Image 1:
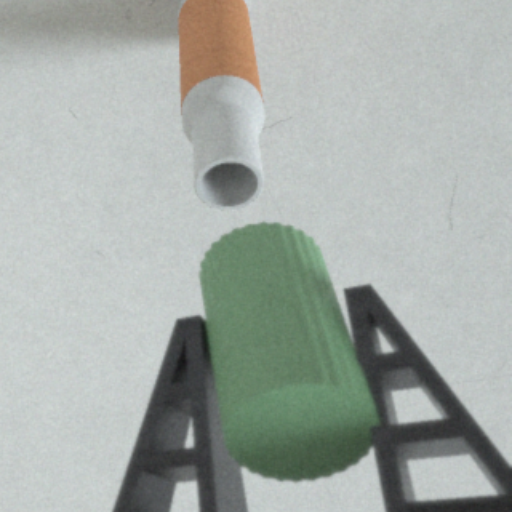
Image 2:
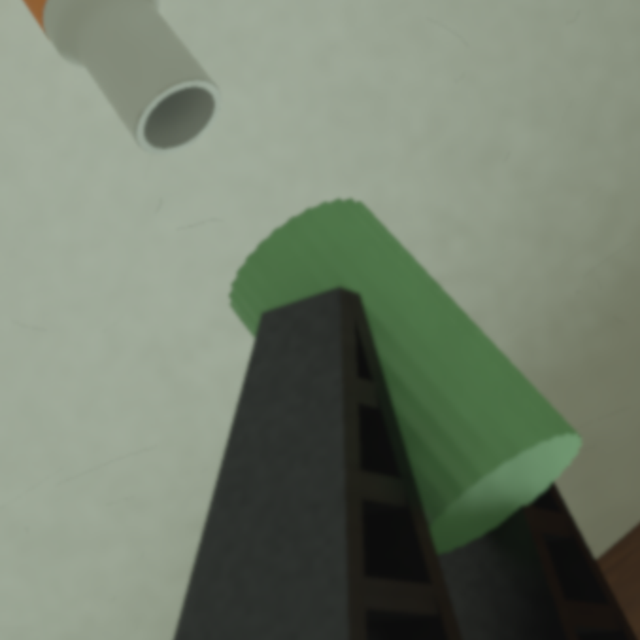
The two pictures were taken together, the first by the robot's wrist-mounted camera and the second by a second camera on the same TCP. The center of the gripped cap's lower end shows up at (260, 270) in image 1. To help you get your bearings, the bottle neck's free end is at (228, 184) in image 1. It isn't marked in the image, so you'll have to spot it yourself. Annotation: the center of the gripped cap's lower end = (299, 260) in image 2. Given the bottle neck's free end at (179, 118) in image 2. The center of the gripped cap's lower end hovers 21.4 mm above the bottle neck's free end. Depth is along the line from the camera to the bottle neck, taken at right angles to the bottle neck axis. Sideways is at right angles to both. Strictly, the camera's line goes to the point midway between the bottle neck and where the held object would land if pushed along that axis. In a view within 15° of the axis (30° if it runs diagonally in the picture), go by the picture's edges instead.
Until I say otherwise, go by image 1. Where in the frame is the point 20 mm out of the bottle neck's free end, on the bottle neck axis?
(237, 270)
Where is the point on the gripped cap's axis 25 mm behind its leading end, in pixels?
(294, 408)
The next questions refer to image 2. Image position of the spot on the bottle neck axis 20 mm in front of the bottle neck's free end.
(272, 245)
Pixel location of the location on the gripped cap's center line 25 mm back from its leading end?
(469, 460)
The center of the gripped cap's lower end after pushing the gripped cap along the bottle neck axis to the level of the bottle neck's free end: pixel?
(198, 125)
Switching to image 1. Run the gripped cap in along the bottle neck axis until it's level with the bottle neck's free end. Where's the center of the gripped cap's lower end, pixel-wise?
(249, 178)
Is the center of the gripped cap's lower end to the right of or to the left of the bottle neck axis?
Right
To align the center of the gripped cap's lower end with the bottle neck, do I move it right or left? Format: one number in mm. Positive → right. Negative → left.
-3
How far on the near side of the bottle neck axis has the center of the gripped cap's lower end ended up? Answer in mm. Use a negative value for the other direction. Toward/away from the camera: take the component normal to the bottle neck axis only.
+1
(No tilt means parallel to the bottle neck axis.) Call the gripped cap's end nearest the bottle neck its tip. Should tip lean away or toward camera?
toward
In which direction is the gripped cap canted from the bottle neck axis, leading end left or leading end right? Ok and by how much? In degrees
Left, 4°
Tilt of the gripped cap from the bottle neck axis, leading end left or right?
Left
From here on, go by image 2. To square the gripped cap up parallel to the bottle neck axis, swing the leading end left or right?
Right
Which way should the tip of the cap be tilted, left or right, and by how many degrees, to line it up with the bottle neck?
Right, 3 degrees
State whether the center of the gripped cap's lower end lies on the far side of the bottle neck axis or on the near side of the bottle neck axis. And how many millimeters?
Far side, 3 mm
